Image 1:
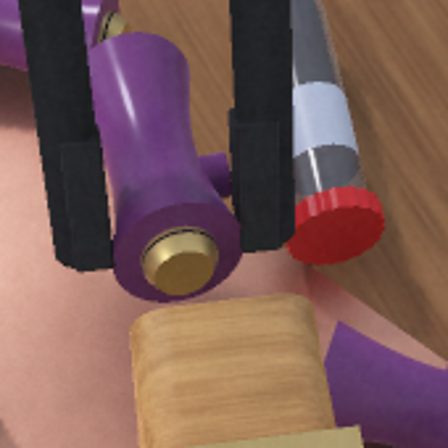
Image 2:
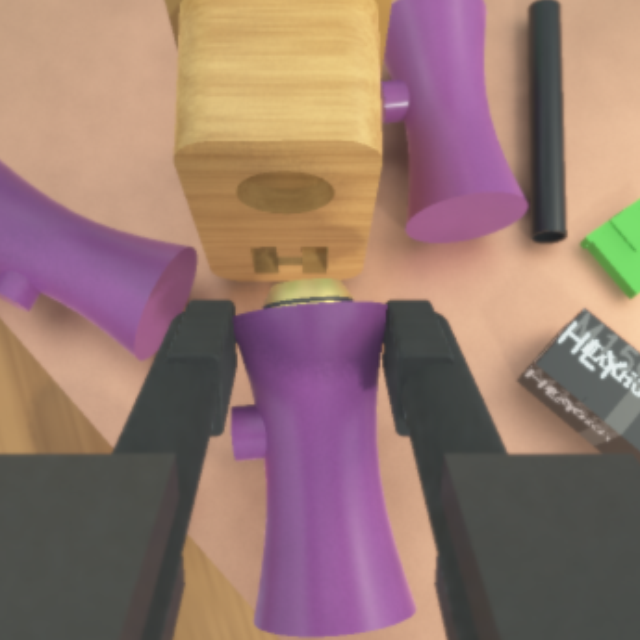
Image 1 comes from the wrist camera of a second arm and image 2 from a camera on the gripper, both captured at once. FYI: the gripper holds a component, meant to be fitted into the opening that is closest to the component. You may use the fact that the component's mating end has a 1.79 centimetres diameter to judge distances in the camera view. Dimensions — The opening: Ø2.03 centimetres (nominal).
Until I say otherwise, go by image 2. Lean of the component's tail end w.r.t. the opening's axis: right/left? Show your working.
Tip at (306, 284)
50 mm back along its center line: (328, 540)
If it were straight, that would be at (306, 544)
The difference has a component of 22.8 px right
At about 5.31 px/mm, that's 22.8 / 5.31 = 4.3 mm
Its tail end leans asin(4.3 / 50) = 5° that way, so its tip points left
Answer: Right

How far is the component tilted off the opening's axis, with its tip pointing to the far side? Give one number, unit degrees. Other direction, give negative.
-10

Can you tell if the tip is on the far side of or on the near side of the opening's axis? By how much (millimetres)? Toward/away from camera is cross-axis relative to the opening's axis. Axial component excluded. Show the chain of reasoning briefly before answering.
Image 2: tip at (306, 284), opening at (285, 193)
Image 1: tip at (184, 273), opening at (215, 352)
Let g be the gap along the axis, d the offset away from image 2's camera, and s the offset to the right in image 2
s ≈ 4.2 mm
In image 2 it looks 17.7 mm out along the axis: 0.9 g + 0.43 d - 0.01 s = 17.7
In image 1 it looks 18.7 mm out along the axis: 0.88 g - 0.47 d + 0.04 s = 18.7
Solving: g = 20.3 mm, d = -1.3 mm
Answer: Near side, 1.3 mm
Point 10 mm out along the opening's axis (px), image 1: (208, 313)
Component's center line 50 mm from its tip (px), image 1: (141, 124)
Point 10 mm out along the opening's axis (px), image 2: (285, 239)
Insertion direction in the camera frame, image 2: [0.00, -0.97, 0.25]
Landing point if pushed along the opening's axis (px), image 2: (306, 190)
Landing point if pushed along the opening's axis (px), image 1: (196, 352)

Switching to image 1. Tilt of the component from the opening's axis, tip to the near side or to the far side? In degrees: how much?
Near side, 10°

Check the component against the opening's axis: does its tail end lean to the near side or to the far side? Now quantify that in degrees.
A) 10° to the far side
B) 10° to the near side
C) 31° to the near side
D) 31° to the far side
A
